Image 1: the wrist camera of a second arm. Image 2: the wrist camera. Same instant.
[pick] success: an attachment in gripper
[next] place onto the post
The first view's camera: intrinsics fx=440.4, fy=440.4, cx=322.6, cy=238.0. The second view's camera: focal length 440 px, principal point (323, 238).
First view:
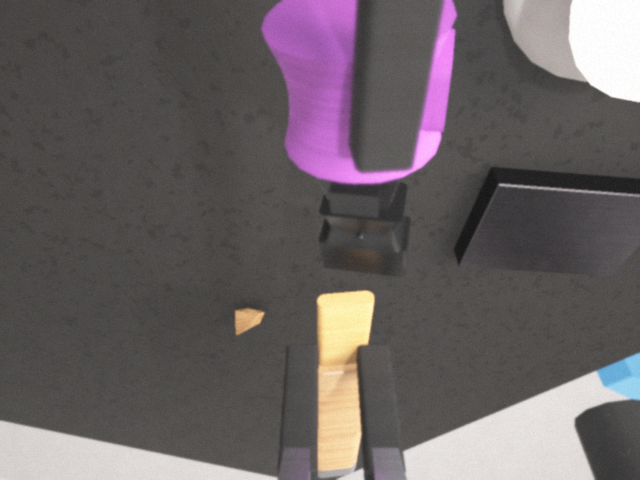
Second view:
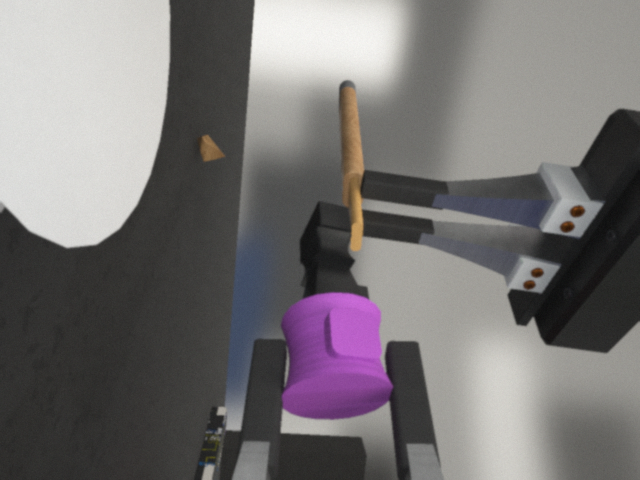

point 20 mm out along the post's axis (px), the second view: (359, 274)
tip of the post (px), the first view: (346, 299)
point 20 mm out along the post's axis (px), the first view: (349, 247)
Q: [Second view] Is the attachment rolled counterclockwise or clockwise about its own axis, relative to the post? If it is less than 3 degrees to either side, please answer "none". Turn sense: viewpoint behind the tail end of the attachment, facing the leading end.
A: clockwise
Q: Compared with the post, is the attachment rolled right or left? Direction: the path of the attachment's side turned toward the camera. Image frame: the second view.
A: right
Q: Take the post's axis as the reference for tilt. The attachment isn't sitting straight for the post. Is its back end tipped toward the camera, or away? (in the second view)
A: Away
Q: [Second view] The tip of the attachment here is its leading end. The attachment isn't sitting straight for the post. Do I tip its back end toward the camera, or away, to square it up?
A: Toward
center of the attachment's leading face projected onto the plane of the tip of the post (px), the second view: (323, 221)
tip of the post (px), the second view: (356, 237)
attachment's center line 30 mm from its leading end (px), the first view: (362, 178)
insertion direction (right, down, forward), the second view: [0.01, -0.67, 0.74]
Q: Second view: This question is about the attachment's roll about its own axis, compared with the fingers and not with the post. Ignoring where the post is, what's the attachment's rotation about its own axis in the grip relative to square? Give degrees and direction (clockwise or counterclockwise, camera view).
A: 19.4° clockwise
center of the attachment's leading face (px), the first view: (365, 256)
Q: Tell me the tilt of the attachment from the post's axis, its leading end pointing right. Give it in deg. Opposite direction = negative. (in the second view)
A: -3.5
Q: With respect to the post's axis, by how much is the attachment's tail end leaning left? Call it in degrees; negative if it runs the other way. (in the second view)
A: -3.5
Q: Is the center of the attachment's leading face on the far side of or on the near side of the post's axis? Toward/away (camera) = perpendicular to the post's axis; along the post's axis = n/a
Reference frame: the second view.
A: near side
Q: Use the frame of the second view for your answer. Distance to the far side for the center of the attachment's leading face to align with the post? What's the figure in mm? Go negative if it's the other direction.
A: +8
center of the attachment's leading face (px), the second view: (323, 224)
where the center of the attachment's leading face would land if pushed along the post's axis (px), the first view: (365, 260)
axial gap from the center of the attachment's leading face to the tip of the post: 2 mm
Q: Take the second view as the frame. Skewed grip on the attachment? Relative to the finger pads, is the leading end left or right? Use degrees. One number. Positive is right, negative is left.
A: -3.9
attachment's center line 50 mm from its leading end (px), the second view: (332, 343)
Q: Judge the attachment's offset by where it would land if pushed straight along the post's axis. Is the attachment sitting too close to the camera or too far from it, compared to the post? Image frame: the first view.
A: Too far
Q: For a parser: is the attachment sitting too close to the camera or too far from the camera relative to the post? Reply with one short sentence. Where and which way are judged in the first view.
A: It is too far from the camera.
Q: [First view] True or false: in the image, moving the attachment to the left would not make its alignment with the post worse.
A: True
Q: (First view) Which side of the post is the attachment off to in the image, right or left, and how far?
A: Right, 4 mm
